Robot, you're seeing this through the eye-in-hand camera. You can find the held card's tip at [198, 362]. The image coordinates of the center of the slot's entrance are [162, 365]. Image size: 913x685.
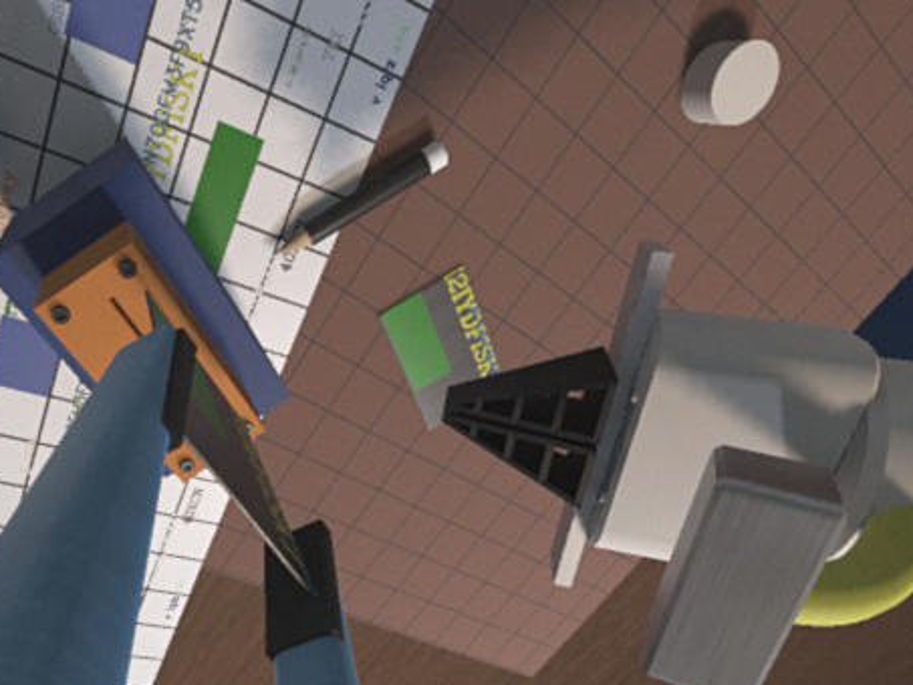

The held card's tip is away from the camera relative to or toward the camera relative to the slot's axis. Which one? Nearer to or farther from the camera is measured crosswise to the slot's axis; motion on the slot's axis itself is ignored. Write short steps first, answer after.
Leading end at [198, 362], slot at [162, 365]
Gap along the axis ≈ 15.9 mm
Pushed straight in, it lands at [192, 344]
Its miss has a component of 13.0 px toward the camera
Scale that way ≈ 2.89 px/mm
Offset = 13.0 / 2.89 = 4.5 mm
So: toward

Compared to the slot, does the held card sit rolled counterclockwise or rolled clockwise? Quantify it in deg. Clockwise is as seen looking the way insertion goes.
0 degrees

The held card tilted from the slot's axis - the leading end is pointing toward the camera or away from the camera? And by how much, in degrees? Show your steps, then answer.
If it were straight, the held card would be seen about 23° from end-on
It's seen about 23° from end-on
Its back end leans 23 - 23 = 0°
So: 0 degrees

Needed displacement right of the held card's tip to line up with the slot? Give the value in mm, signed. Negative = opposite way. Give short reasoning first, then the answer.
Leading end at [198, 362], slot at [162, 365]
Gap along the axis ≈ 15.9 mm
Pushed straight in, it lands at [192, 344]
Its miss has a component of 34.1 px right
Scale that way ≈ 3.08 px/mm
Offset = 34.1 / 3.08 = 11.1 mm
So: -11.1

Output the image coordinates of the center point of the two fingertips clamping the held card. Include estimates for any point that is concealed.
[234, 455]

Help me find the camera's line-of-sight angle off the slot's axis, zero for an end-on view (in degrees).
22 degrees
